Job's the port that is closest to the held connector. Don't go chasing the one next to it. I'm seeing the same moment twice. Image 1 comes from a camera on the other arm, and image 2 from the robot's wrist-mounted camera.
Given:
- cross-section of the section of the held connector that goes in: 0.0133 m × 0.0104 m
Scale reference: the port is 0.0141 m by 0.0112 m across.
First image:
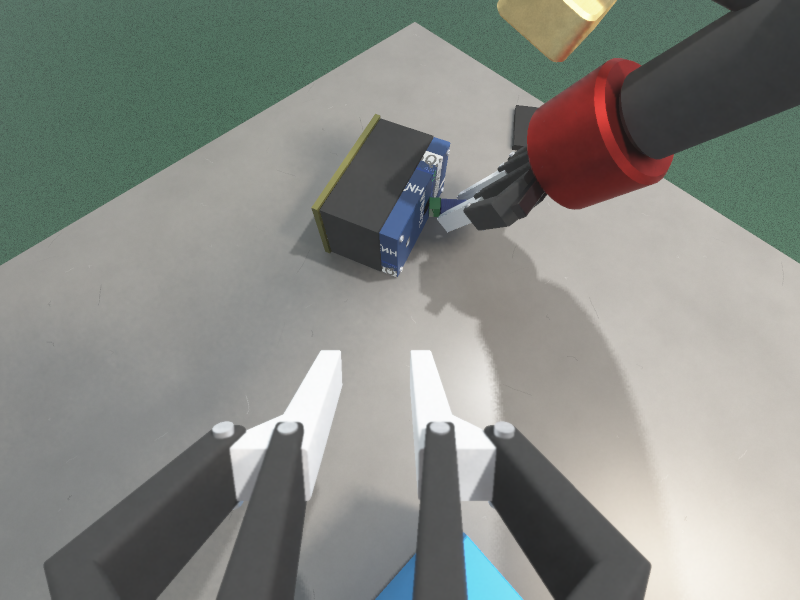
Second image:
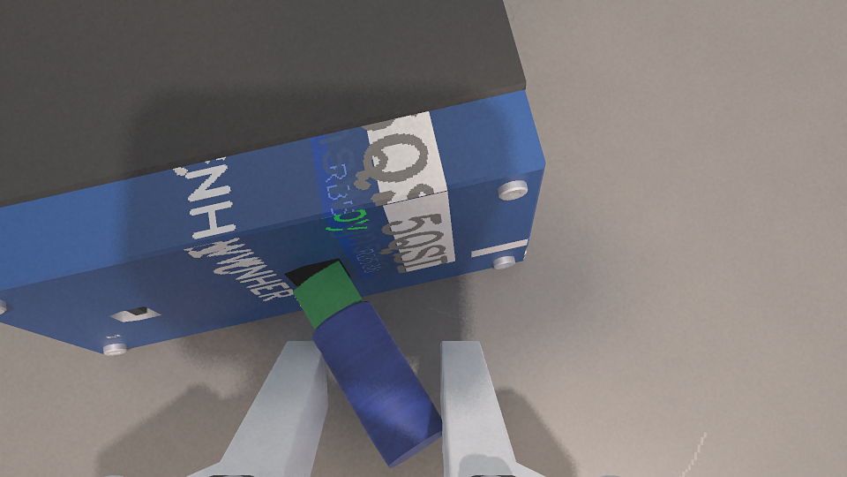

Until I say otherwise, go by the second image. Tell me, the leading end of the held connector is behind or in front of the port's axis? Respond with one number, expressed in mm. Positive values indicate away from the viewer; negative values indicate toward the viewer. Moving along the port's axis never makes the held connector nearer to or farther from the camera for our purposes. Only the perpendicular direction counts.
0

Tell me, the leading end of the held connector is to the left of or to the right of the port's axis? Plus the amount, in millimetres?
0 mm

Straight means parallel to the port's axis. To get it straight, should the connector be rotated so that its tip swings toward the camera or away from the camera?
Toward the camera

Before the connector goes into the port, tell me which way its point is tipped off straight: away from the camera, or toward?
Away

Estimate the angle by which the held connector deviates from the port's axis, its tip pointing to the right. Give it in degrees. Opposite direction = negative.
-20

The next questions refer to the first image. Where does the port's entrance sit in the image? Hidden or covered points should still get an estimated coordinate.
(426, 207)

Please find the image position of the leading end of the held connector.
(428, 207)

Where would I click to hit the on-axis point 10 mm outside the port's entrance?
(437, 211)

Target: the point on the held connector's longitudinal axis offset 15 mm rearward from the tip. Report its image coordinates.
(447, 208)

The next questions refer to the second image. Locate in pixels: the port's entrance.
(317, 274)

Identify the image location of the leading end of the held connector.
(319, 283)

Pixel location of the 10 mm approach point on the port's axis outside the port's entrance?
(326, 322)

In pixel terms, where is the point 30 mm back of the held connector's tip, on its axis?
(398, 415)

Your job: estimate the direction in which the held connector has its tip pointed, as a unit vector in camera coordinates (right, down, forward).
[-0.53, -0.79, 0.30]

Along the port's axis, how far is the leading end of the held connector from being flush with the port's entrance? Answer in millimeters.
2 mm

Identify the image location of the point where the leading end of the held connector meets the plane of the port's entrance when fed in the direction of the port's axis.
(317, 273)

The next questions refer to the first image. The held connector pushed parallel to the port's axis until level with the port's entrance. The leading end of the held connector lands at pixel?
(426, 206)
